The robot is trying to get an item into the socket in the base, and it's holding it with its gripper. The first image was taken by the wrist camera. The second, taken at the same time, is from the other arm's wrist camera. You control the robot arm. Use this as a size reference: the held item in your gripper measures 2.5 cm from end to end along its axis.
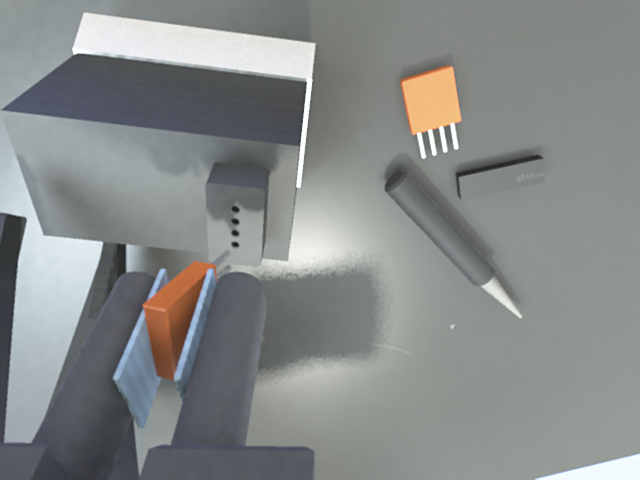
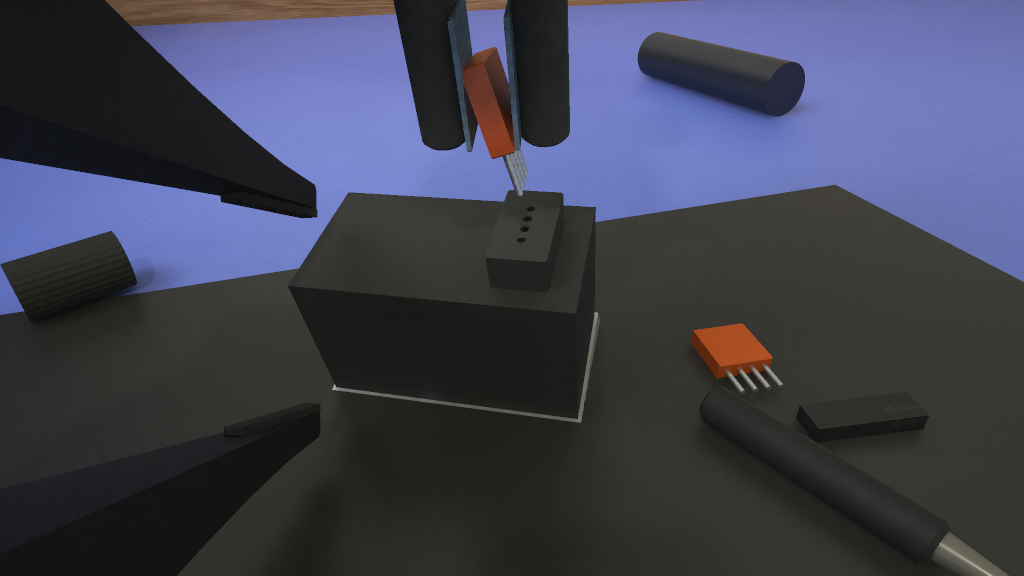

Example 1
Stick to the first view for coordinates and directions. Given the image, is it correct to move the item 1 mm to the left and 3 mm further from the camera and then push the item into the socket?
Not yet. That move goes the wrong way. Swing the item's rear end 19° to the right and 9° further from the camera, pivoting on its tip. Twist it 8° clockwise, as seen from its rear end. Move the item 1 mm to the left and 3 mm nearer to the camera. Then slide it straight in.

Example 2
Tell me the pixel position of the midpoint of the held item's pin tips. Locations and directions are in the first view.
(229, 274)

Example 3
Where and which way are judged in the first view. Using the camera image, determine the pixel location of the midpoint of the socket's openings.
(235, 227)

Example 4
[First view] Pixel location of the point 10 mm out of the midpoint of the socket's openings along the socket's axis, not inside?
(227, 256)

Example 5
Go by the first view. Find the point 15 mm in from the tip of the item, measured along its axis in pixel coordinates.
(192, 312)

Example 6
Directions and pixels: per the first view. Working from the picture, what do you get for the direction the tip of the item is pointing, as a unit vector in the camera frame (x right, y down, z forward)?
[0.30, -0.41, 0.86]

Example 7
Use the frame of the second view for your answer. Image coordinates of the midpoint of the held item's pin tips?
(523, 184)

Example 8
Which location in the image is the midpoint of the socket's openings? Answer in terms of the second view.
(526, 223)

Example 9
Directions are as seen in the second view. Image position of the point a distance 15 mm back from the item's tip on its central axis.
(497, 111)

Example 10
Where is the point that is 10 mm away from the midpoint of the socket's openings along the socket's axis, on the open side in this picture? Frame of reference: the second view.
(522, 185)

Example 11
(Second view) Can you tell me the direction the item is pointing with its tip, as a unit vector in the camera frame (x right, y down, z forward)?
[0.33, 0.83, 0.45]

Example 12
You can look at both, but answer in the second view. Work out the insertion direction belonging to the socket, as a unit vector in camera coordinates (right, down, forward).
[0.09, 0.71, 0.70]

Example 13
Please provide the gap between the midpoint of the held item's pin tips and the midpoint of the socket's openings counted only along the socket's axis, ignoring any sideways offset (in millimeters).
12

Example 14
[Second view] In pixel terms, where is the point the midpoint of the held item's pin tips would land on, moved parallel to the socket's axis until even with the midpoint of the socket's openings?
(527, 232)

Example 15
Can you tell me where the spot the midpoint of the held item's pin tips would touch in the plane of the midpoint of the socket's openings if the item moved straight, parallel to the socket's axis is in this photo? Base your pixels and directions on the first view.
(238, 238)
